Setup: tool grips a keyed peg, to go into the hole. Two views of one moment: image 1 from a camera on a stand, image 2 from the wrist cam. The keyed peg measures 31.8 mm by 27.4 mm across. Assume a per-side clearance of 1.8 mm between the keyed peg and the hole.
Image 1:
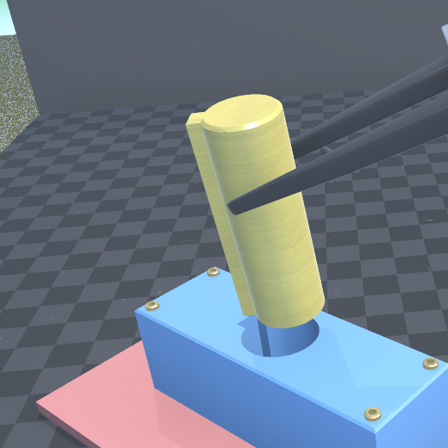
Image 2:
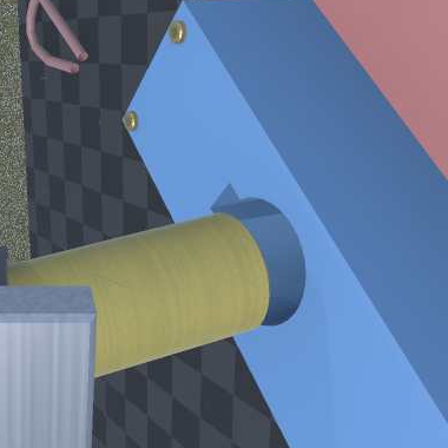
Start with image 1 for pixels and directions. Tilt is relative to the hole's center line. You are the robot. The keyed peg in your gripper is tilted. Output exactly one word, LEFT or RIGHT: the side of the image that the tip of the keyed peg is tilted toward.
RIGHT
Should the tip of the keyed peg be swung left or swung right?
It should be swung left.
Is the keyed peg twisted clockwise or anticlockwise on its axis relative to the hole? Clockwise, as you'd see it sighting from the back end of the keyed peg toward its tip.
anticlockwise
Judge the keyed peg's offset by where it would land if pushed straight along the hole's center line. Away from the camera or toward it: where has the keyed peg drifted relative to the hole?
Away from it
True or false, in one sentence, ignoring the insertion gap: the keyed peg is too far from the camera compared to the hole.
True, it is too far from the camera.
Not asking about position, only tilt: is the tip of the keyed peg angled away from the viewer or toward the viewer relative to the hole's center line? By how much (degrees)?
5° away
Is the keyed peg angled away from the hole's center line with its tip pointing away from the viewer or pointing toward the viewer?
away
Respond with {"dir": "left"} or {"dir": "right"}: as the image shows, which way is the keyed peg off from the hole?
{"dir": "right"}
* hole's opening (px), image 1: (280, 333)
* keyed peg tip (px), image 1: (290, 307)
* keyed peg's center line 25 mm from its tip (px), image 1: (277, 255)
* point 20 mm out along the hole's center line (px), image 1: (274, 290)
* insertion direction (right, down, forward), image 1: [0.05, 0.87, 0.49]
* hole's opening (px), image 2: (257, 262)
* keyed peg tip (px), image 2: (235, 270)
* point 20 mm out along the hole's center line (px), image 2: (186, 276)
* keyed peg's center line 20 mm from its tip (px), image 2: (156, 292)
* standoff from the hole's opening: 10.9 mm
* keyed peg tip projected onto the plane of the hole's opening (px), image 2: (273, 262)
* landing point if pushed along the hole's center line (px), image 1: (293, 330)
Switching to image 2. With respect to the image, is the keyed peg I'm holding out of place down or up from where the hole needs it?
down
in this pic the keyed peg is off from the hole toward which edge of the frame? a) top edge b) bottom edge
b
